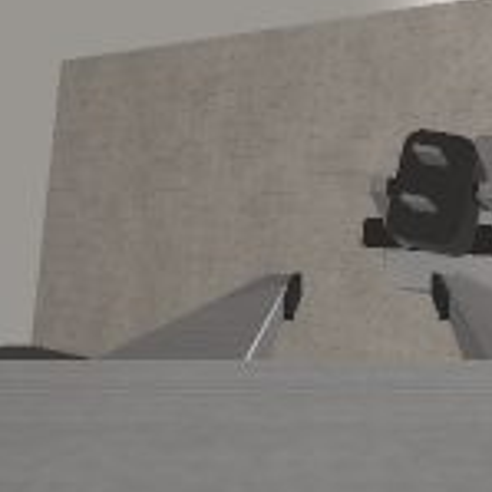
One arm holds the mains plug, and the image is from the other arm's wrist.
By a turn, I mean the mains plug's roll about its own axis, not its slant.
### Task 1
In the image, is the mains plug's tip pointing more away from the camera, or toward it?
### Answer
toward

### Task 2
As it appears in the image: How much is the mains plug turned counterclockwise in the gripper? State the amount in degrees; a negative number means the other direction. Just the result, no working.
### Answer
-7

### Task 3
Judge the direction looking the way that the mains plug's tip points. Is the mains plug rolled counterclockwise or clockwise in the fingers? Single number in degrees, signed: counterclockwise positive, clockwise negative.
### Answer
7
